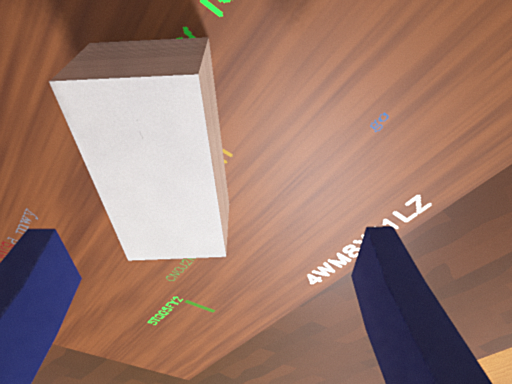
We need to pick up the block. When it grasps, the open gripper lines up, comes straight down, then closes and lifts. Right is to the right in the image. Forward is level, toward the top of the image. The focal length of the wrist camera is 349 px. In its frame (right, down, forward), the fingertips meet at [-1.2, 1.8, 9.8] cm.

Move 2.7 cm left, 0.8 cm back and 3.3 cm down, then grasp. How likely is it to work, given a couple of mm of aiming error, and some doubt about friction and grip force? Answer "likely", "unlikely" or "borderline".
unlikely

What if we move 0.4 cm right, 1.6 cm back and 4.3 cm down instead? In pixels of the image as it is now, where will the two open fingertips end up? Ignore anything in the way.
[136, 195] and [336, 194]

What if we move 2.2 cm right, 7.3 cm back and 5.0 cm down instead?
[197, 268] and [350, 267]
